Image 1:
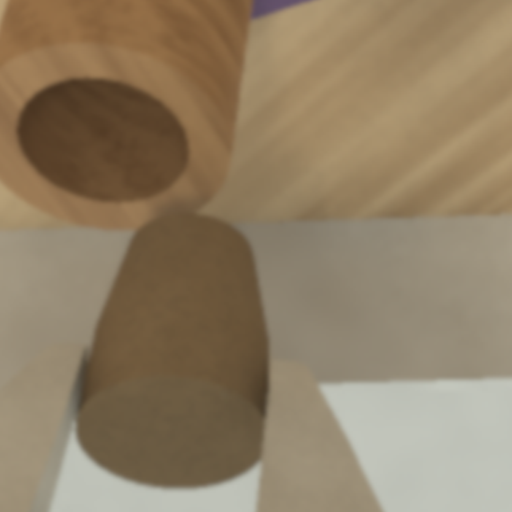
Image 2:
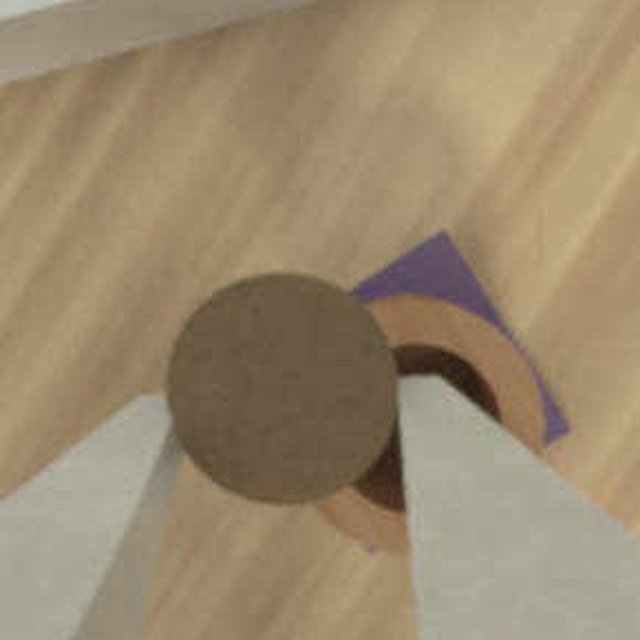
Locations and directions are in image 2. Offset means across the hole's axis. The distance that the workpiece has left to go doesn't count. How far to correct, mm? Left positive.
-11.2 mm

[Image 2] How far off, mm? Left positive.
11.2 mm

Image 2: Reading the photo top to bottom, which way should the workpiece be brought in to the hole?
Toward the bottom

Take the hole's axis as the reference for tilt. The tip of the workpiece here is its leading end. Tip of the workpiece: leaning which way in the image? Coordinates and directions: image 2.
Right
